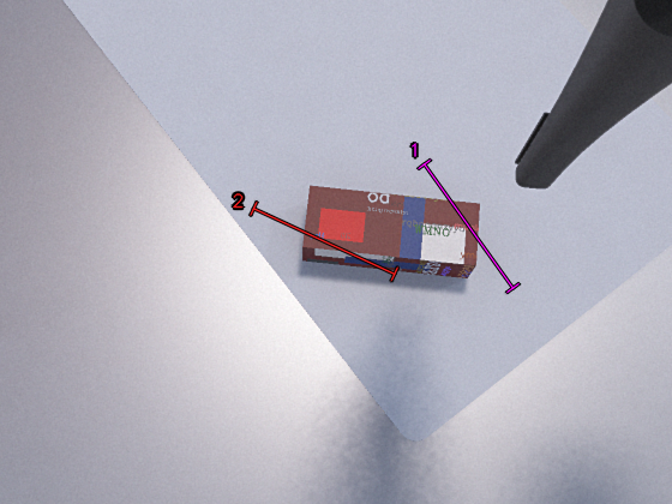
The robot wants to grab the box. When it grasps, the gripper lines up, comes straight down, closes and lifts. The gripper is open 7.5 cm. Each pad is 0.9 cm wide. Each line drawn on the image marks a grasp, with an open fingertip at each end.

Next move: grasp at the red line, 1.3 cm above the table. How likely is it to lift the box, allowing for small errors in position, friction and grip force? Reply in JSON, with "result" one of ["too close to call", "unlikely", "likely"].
{"result": "unlikely"}
